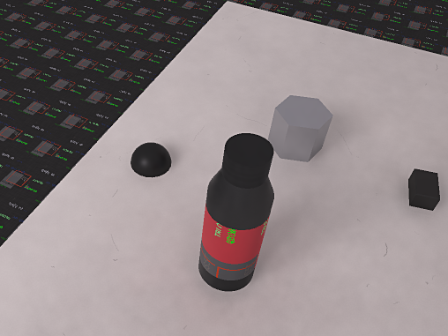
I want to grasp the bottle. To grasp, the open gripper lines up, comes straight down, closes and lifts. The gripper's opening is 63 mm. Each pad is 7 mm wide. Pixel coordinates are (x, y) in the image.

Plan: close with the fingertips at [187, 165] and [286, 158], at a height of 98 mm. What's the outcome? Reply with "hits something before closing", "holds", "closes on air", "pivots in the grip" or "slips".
slips
